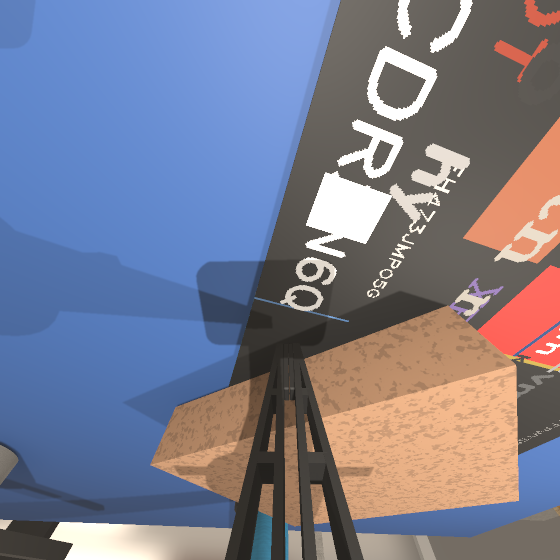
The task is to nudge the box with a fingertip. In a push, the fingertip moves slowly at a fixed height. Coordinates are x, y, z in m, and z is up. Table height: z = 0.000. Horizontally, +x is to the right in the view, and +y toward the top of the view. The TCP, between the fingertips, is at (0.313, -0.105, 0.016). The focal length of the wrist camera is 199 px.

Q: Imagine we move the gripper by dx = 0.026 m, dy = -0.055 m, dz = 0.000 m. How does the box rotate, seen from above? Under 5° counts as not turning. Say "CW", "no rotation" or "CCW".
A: no rotation

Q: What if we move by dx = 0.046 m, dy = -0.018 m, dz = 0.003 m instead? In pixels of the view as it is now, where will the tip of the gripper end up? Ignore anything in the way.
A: (371, 376)

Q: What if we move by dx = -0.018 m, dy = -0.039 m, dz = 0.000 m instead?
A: (258, 391)

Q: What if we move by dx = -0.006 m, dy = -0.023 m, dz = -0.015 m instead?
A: (278, 355)

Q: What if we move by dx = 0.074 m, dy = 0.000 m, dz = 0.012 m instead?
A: (447, 372)
